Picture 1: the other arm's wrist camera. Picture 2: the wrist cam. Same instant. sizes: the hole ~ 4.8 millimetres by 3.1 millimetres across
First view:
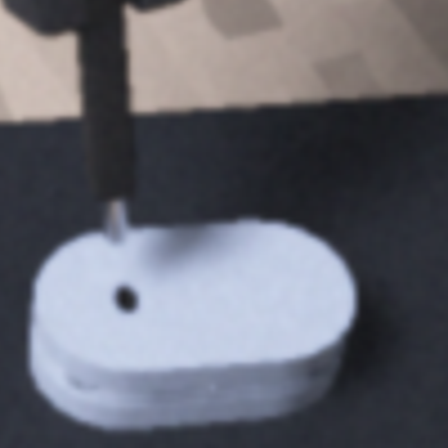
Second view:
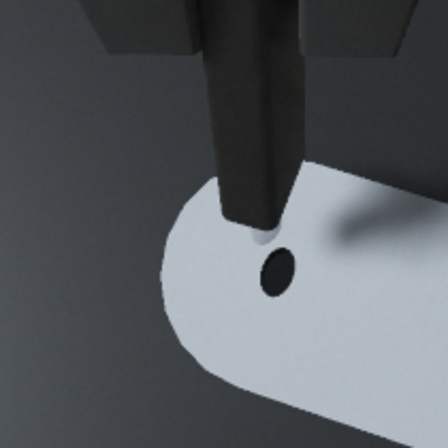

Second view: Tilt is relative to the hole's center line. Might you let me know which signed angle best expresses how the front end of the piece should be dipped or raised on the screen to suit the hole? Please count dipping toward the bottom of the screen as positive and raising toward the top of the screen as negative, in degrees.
-22°
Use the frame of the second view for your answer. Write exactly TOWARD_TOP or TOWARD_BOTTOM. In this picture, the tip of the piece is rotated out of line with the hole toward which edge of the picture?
TOWARD_BOTTOM
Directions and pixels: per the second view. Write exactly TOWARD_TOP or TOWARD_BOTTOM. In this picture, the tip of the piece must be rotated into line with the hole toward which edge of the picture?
TOWARD_TOP
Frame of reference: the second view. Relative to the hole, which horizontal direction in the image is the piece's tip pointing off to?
Left
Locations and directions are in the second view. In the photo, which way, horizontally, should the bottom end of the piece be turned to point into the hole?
Right
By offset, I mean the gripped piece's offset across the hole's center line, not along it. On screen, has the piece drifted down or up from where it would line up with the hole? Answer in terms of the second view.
Up
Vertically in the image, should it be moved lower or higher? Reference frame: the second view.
Lower
